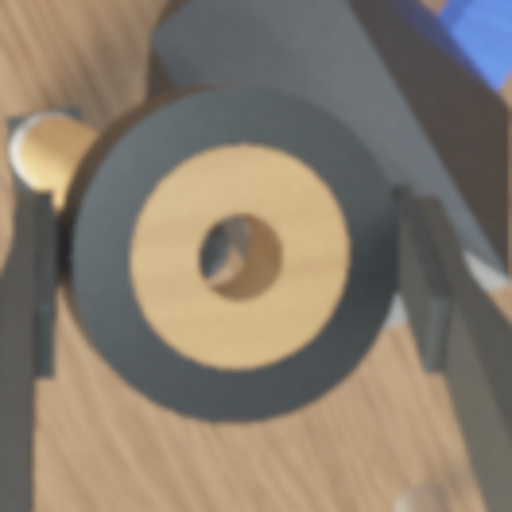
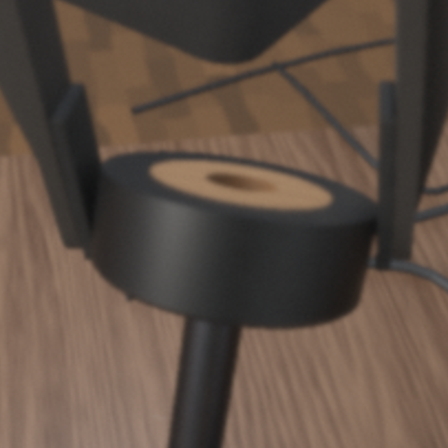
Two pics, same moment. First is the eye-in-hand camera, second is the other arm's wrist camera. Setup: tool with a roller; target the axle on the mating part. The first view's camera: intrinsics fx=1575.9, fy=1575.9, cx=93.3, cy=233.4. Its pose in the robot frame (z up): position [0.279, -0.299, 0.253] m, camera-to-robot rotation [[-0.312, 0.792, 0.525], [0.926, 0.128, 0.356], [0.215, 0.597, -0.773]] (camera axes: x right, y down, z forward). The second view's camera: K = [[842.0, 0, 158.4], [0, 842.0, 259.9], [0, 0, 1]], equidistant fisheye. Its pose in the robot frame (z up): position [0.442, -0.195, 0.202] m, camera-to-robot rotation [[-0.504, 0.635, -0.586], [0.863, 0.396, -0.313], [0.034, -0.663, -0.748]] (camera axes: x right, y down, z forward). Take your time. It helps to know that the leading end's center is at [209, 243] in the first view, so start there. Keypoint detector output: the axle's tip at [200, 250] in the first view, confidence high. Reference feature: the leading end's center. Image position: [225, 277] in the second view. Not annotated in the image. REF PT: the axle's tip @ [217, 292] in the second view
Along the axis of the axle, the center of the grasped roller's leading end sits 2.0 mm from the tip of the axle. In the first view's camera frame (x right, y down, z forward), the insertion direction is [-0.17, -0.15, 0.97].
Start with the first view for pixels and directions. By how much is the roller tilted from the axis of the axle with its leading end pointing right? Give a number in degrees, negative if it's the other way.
-1
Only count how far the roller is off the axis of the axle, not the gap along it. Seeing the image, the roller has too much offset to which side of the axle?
The right
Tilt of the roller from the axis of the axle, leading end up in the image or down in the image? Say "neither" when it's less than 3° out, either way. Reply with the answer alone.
neither
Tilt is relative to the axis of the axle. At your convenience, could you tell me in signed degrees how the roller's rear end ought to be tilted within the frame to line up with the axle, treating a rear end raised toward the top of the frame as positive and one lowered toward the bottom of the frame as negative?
-2°
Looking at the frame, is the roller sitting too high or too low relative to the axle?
Too high
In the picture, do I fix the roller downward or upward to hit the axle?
Fix it downward in the picture.
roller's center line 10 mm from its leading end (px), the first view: [232, 254]
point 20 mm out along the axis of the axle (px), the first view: [245, 281]
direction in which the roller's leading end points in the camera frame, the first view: [-0.18, -0.11, 0.98]
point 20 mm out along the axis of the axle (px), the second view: [238, 148]
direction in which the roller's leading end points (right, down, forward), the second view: [-0.13, 0.94, 0.31]
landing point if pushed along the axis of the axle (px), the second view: [223, 290]
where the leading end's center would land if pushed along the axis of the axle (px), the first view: [205, 241]
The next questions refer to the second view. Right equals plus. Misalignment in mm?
0.8 mm
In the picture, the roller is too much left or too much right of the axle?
Too much right
